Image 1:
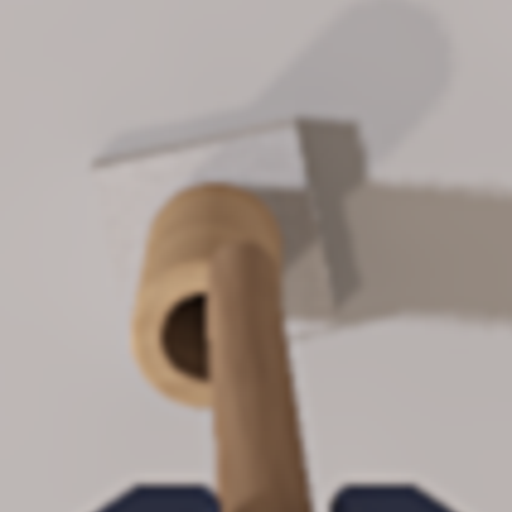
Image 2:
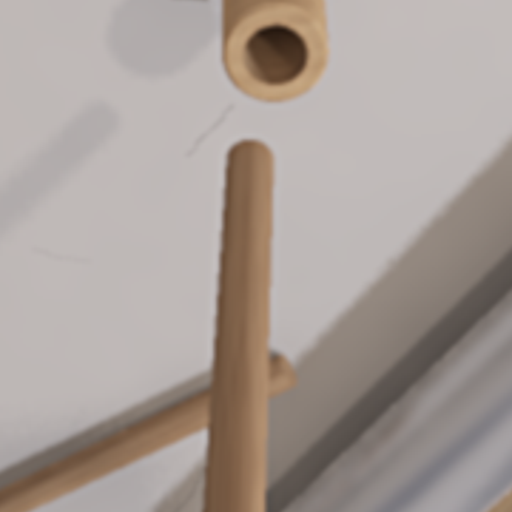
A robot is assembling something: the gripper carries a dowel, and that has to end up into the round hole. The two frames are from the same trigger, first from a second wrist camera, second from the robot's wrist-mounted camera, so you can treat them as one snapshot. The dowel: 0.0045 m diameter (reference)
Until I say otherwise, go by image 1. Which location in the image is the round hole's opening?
(206, 336)
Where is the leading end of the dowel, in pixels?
(241, 275)
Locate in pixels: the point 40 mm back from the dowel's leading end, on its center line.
(260, 460)
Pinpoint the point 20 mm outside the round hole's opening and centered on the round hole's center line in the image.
(199, 421)
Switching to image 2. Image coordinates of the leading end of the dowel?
(250, 160)
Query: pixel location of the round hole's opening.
(275, 55)
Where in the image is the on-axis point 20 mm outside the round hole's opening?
(280, 167)
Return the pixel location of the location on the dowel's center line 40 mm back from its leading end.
(237, 436)
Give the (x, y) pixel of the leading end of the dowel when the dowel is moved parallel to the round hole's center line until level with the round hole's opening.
(249, 114)
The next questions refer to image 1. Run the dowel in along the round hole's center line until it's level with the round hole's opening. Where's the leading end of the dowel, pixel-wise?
(243, 245)
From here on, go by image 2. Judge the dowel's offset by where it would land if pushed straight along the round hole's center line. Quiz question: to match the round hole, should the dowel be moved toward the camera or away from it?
Toward it
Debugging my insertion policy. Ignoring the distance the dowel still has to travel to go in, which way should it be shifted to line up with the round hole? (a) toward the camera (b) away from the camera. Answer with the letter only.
a
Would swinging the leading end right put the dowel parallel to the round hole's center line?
no
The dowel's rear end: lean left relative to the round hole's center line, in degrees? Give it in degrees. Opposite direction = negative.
2
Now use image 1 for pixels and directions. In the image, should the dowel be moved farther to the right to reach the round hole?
No
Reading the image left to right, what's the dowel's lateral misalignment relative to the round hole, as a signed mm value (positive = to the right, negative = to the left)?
+2.4 mm
